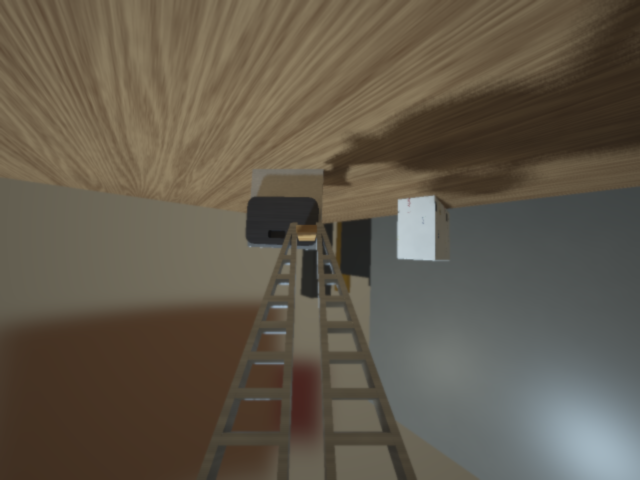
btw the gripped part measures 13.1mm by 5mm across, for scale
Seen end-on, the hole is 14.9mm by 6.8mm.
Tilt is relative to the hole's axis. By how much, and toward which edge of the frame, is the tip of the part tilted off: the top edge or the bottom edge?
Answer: 3.5° toward the bottom edge
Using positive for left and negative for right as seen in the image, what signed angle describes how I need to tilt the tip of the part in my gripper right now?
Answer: -6.1°
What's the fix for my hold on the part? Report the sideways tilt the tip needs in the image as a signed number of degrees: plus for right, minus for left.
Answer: 6.1°
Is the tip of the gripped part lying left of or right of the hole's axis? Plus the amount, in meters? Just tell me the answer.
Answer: right, 0.0262 m
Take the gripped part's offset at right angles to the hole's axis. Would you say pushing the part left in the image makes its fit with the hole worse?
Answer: No
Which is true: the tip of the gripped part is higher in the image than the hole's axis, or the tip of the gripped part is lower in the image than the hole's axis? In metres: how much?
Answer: lower, 0.0034 m
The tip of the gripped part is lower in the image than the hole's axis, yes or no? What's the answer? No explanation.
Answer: yes
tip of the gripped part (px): [306, 237]
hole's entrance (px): [276, 234]
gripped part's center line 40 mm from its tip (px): [306, 229]
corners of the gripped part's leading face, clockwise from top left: [298, 234], [314, 234], [314, 240], [298, 240]
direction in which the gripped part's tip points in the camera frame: [0.00, 0.15, 0.99]
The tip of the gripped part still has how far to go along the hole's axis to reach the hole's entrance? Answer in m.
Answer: Unclear at this size: about 0.0010 to 0.0200 m. A closer look would settle it.
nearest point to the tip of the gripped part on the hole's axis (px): [275, 233]
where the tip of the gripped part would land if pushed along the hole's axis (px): [307, 237]
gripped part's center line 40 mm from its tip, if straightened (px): [299, 233]
